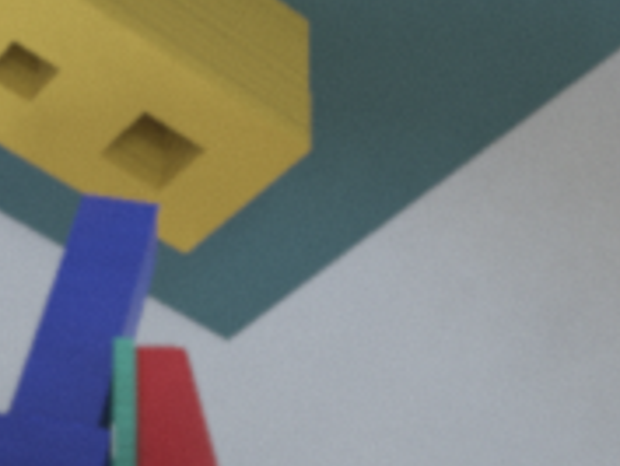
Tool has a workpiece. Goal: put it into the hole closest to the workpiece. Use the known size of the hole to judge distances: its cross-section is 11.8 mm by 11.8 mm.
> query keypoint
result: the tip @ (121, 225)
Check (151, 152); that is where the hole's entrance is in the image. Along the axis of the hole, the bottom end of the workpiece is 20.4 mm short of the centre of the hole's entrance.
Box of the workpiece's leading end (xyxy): [87, 194, 156, 255]
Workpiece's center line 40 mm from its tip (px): (51, 452)
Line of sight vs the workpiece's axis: 43°
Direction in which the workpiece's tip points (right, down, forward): [0.18, -0.62, 0.76]
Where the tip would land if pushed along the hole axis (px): (134, 128)
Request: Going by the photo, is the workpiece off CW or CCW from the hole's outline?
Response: It's off 36° CCW.
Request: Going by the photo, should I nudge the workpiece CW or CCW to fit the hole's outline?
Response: Nudge it 36° CW.
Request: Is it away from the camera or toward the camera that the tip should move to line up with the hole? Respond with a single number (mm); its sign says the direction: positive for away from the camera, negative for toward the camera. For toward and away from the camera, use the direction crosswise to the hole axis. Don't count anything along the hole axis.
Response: 4.3
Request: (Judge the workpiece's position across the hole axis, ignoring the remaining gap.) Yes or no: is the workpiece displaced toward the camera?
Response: Yes
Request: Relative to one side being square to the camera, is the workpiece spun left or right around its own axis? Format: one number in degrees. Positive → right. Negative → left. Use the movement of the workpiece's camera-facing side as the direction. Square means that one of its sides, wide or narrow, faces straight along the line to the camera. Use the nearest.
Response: -12
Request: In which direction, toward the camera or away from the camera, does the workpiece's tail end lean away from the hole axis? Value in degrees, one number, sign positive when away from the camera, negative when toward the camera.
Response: -3
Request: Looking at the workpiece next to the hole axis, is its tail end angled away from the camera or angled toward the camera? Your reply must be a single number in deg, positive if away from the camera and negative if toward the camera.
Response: -3
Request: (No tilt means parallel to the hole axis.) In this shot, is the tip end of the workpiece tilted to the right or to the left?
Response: It's tilted to the right.
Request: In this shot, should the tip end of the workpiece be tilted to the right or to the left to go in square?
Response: It should be tilted to the left.
